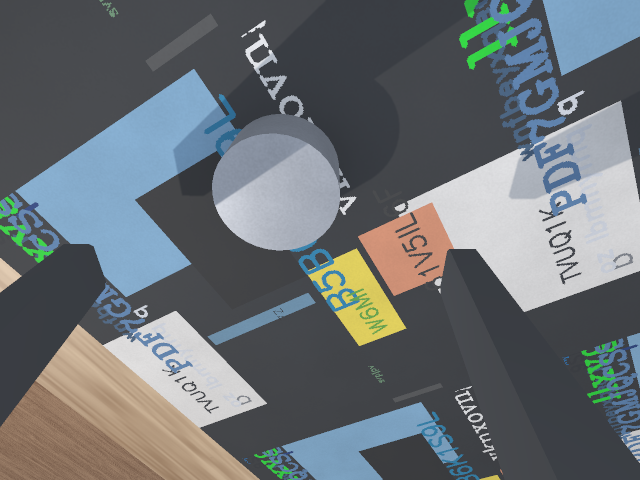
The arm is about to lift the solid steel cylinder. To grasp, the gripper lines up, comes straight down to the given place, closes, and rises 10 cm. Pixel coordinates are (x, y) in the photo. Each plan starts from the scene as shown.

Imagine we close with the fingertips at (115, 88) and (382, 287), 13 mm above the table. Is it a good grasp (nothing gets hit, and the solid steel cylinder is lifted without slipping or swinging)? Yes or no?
Yes

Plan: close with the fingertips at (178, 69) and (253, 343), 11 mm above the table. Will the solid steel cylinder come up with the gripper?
No

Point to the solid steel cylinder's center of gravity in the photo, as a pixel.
(280, 182)

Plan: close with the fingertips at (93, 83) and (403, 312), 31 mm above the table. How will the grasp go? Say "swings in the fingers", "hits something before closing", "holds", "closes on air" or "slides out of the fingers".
closes on air

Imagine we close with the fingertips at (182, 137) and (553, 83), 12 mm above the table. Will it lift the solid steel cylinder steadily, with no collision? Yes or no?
No

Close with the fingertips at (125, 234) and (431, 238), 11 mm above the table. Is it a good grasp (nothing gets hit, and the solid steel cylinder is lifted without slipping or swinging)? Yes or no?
No
